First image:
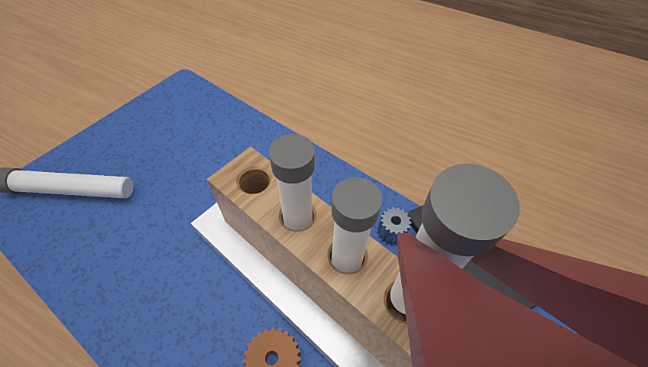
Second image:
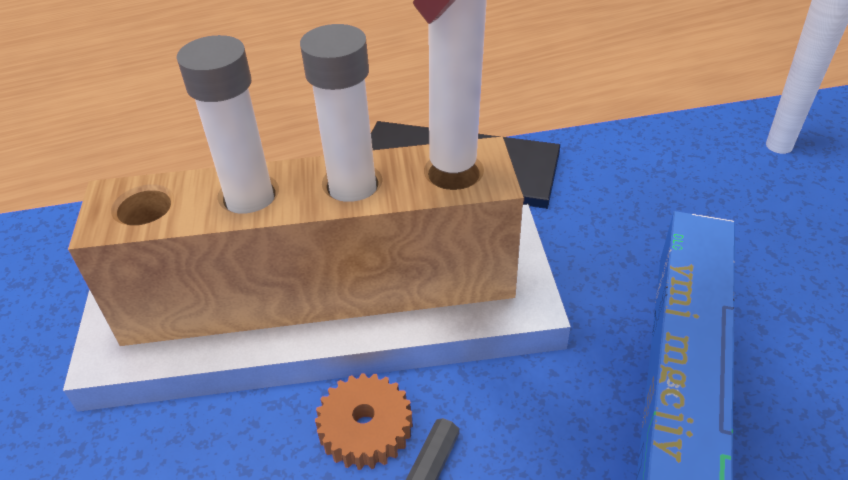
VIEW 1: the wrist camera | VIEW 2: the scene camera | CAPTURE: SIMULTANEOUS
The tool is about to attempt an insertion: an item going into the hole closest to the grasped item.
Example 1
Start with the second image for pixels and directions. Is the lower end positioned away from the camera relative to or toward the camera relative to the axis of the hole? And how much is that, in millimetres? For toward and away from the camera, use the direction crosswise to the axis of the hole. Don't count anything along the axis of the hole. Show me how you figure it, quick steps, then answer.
The second image: lower end at (452, 157), hole at (453, 170)
The first image: lower end at (407, 296), hole at (405, 301)
Let g be the gap along the axis, d the offset away from the second image's camera, and s the offset to the right in the second image
s ≈ -0.3 mm
In the second image it looks 4.9 mm out along the axis: 0.77 g + 0.63 d = 4.9
In the first image it looks 2.5 mm out along the axis: 0.36 g + 0.91 d - 0.19 s = 2.5
Solving: g = 6.2 mm, d = 0.2 mm
Answer: Away, 0.2 mm

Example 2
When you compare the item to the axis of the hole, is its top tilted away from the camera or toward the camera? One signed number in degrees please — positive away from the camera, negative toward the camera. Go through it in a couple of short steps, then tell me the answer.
Lower end at (452, 157)
50 mm back along its center line: (456, 48)
If it were straight, that would be at (451, 39)
The difference has a component of 8.2 px toward the camera
At about 1.54 px/mm, that's 8.2 / 1.54 = 5.3 mm
Its top leans asin(5.3 / 50) = 6° that way, so its lower end points away from the camera
Answer: -6

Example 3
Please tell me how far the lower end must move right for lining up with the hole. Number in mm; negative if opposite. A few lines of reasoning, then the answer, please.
Lower end at (452, 157), hole at (453, 170)
Gap along the axis ≈ 6.1 mm
Pushed straight in, it lands at (453, 169)
Its miss has a component of 0.8 px left
Scale that way ≈ 2.57 px/mm
Offset = 0.8 / 2.57 = 0.3 mm
Answer: 0.3

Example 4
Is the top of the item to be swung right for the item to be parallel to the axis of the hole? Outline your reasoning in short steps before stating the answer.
Lower end at (452, 157)
50 mm back along its center line: (456, 48)
If it were straight, that would be at (451, 39)
The difference has a component of 4.1 px right
At about 3.0 px/mm, that's 4.1 / 3.0 = 1.4 mm
Its top leans asin(1.4 / 50) = 2° that way, so its lower end points left
Answer: No

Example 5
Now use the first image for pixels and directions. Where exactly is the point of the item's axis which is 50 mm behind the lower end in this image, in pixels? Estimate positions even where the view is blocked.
(427, 268)

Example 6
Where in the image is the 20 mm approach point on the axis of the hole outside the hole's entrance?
(413, 288)

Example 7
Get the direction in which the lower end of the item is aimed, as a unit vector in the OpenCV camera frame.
[0.05, 0.50, 0.86]

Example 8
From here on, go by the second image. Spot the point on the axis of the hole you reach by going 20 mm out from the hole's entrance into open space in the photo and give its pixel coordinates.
(453, 128)

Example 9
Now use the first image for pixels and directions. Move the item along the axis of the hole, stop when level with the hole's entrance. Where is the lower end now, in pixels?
(405, 300)
